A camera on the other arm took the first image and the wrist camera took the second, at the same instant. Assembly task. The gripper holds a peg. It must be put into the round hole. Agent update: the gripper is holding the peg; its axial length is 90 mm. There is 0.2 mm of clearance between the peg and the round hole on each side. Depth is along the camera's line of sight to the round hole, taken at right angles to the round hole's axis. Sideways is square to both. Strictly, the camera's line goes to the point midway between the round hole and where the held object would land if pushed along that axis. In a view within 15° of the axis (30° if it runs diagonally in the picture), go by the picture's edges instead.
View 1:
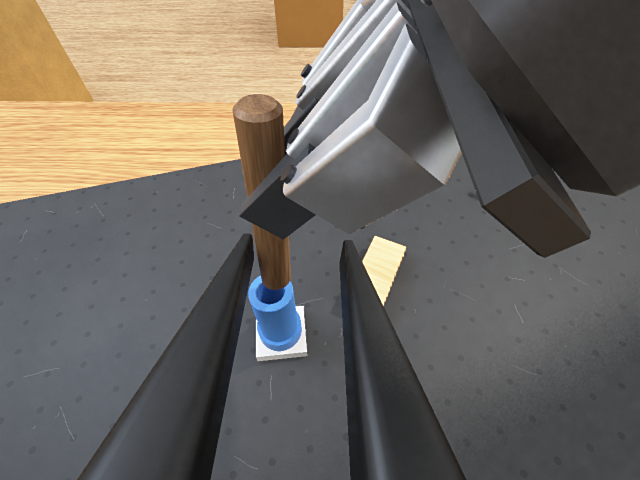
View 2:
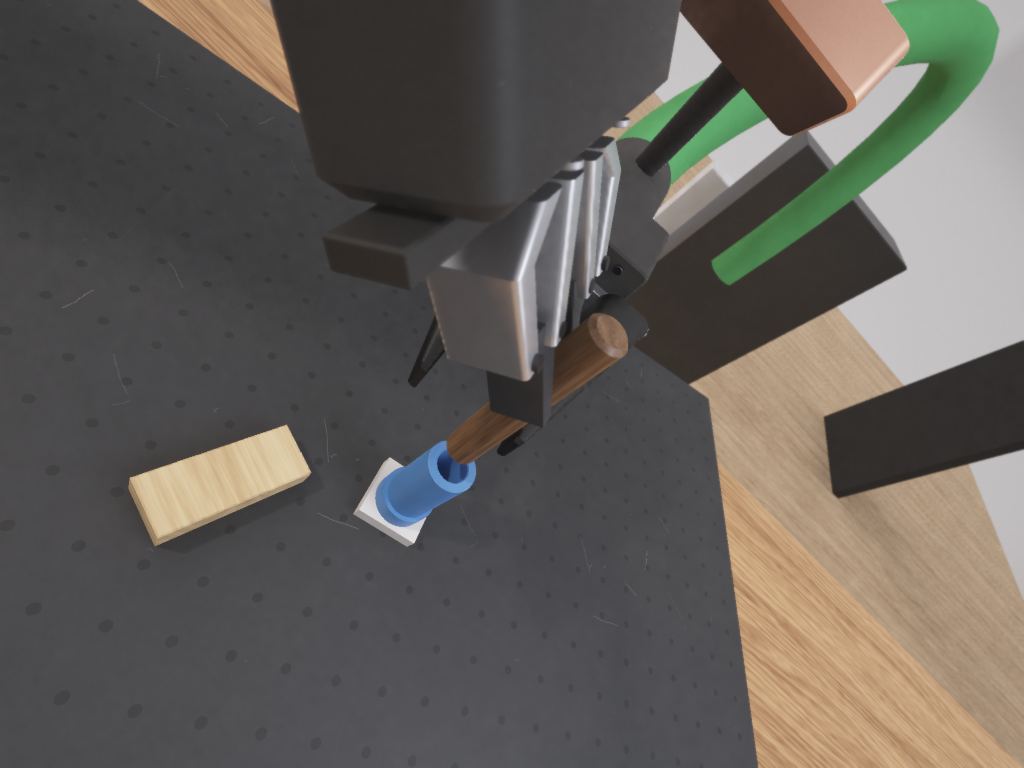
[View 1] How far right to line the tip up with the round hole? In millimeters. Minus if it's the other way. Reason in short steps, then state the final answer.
Tip at [276, 279], round hole at [270, 291]
Gap along the axis ≈ 12.3 mm
Pushed straight in, it lands at [279, 291]
Its miss has a component of 8.1 px right
Scale that way ≈ 1.96 px/mm
Offset = 8.1 / 1.96 = 4.1 mm
Final answer: -4.1

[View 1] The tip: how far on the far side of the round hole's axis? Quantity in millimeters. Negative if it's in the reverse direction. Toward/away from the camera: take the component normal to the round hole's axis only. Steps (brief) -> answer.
View 1: tip at [276, 279], round hole at [270, 291]
View 2: tip at [460, 448], round hole at [453, 465]
Let g be the gap along the axis, d the offset away from view 1's camera, and s the offset to the right in view 1
s ≈ 4.1 mm
In view 1 it looks 4.9 mm out along the axis: 0.5 g + 0.86 d - 0.02 s = 4.9
In view 2 it looks 6.0 mm out along the axis: 0.58 g - 0.64 d - 0.5 s = 6.0
Solving: g = 12.3 mm, d = -1.4 mm
Final answer: -1.4

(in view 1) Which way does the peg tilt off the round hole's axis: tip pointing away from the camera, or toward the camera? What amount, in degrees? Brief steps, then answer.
Tip at [276, 279]
50 mm back along its center line: [268, 205]
If it were straight, that would be at [261, 208]
The difference has a component of 2.2 px away from the camera
At about 1.96 px/mm, that's 2.2 / 1.96 = 1.1 mm
Its tail end leans asin(1.1 / 50) = 1° that way, so its tip points toward the camera
Final answer: 1 degree toward

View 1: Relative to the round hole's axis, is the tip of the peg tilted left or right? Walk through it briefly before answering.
Tip at [276, 279]
50 mm back along its center line: [268, 205]
If it were straight, that would be at [261, 208]
The difference has a component of 7.7 px right
At about 2.72 px/mm, that's 7.7 / 2.72 = 2.8 mm
Its tail end leans asin(2.8 / 50) = 3° that way, so its tip points left
Final answer: Left

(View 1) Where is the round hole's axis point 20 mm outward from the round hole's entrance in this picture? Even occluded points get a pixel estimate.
[265, 270]

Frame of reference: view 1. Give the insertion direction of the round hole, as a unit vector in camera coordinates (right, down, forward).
[0.01, 0.60, 0.80]

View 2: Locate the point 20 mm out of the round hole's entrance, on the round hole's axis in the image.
[478, 449]

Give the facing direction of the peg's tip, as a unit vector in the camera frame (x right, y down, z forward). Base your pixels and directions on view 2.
[-0.53, 0.45, 0.72]

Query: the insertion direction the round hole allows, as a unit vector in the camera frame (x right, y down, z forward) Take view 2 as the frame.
[-0.58, 0.44, 0.69]

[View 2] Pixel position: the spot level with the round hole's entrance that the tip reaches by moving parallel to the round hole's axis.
[445, 458]

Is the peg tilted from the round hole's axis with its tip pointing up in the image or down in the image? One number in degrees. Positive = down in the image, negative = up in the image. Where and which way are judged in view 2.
2
